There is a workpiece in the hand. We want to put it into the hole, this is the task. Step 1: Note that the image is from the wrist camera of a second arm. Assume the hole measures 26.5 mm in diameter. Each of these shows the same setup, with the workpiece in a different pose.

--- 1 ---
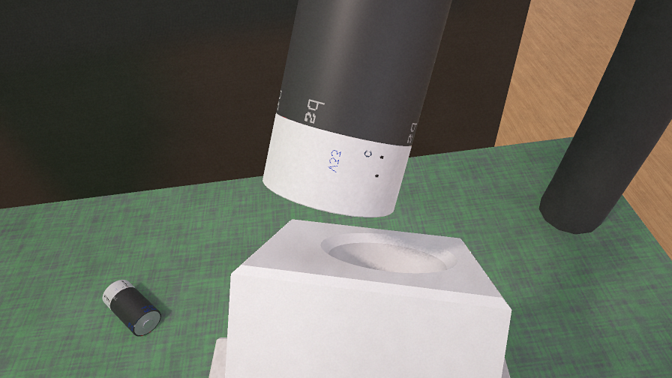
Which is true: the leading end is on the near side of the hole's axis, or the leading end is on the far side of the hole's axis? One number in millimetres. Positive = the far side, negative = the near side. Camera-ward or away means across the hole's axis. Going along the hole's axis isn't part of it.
-12.5
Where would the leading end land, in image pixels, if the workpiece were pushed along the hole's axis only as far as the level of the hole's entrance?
x=322, y=259
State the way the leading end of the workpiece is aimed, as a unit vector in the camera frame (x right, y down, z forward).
[-0.23, 0.95, 0.23]

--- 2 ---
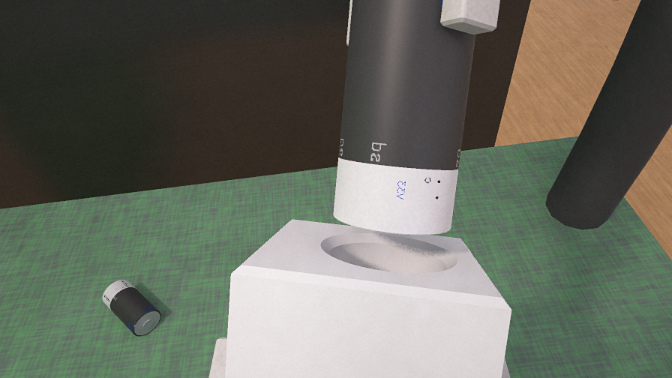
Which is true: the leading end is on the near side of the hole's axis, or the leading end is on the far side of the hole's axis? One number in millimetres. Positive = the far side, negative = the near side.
0.0
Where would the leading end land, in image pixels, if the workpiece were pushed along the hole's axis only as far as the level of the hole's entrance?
x=387, y=250
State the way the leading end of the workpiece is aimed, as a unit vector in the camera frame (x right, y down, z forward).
[-0.09, 0.99, 0.14]

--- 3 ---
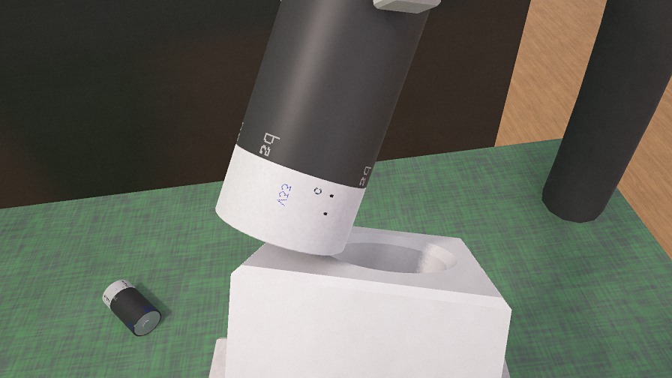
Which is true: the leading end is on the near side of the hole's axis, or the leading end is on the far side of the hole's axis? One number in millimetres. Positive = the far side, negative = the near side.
-12.5
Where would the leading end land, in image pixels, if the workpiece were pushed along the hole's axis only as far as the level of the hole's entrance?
x=278, y=256
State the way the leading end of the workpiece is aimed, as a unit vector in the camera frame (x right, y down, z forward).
[-0.33, 0.94, 0.12]

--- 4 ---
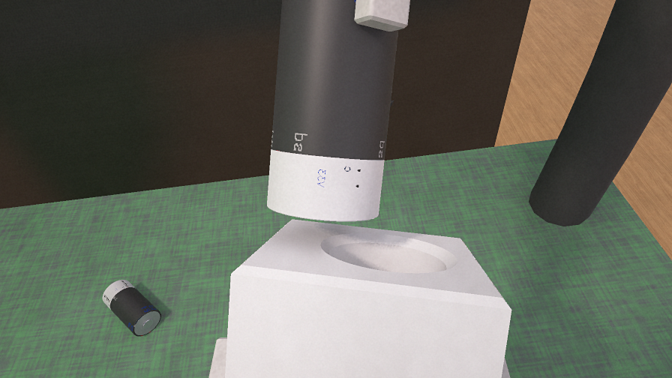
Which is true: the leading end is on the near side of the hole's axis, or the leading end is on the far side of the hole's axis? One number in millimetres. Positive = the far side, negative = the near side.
3.5
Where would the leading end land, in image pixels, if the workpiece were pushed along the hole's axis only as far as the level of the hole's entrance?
x=320, y=239
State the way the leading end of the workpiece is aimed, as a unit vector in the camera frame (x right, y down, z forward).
[-0.09, 0.99, 0.13]

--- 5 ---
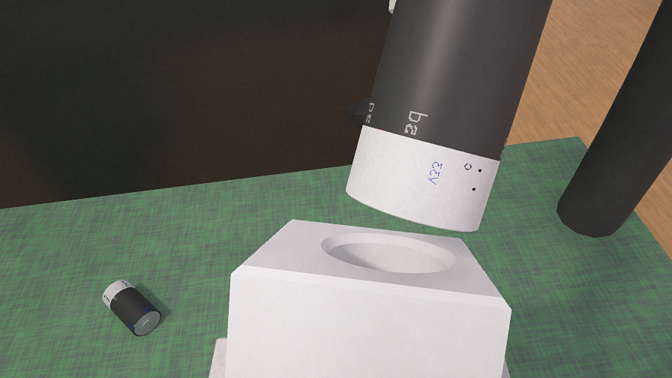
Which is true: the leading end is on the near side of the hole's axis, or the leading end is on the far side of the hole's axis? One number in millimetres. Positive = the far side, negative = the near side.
-12.1
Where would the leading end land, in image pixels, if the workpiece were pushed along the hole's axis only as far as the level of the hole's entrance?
x=403, y=268
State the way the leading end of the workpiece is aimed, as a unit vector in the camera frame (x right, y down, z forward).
[-0.25, 0.95, 0.17]

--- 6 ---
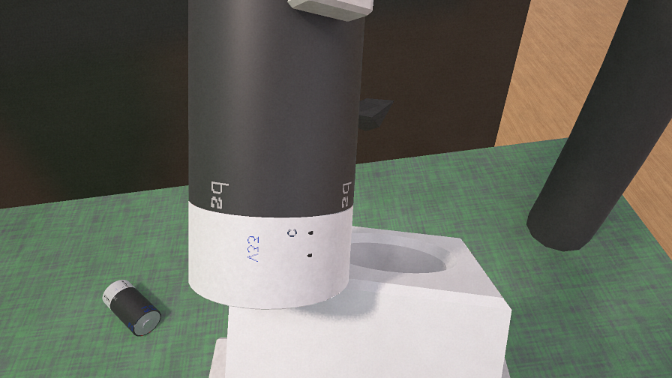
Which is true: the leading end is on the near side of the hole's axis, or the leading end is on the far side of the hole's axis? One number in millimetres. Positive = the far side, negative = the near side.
-26.0
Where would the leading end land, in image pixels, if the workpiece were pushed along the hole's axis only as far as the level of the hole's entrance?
x=270, y=280
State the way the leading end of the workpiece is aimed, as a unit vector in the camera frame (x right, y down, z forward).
[-0.05, 0.99, 0.16]

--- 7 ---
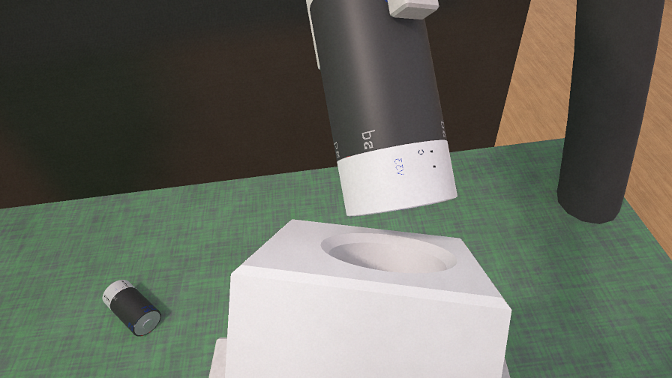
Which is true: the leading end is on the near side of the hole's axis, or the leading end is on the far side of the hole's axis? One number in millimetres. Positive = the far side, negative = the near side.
5.7
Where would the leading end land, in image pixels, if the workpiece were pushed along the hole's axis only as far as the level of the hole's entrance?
x=396, y=245
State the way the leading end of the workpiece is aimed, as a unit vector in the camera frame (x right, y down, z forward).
[0.18, 0.98, -0.02]

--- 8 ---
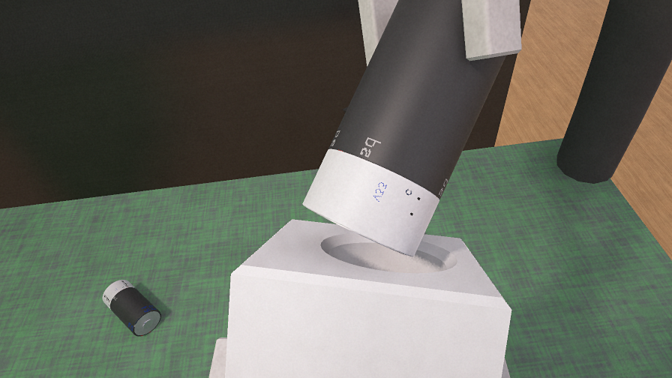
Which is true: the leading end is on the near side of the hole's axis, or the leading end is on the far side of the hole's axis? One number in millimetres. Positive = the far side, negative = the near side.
-5.2
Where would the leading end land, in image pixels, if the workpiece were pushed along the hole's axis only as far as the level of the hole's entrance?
x=354, y=252
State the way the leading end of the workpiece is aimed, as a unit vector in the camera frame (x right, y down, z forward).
[-0.42, 0.90, -0.03]
